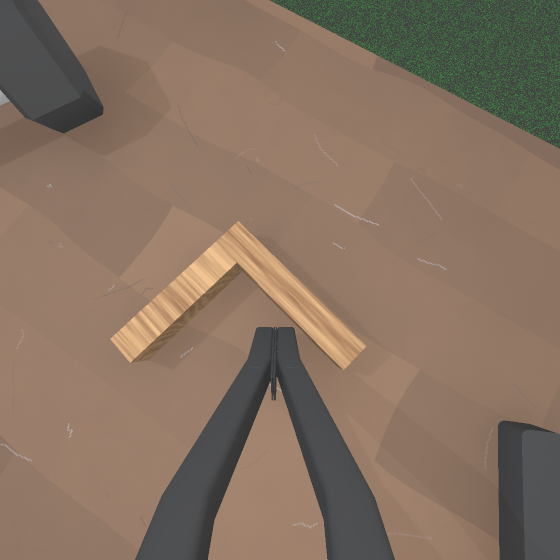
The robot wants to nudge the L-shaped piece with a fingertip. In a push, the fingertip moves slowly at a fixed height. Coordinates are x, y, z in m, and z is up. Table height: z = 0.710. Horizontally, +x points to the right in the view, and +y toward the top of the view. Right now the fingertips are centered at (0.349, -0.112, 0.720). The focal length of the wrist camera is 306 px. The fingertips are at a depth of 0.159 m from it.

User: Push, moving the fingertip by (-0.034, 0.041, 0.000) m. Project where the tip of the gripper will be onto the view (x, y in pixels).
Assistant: (213, 261)

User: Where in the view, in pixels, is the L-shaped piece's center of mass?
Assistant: (241, 298)

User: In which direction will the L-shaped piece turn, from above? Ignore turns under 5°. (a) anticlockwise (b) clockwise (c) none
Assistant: c
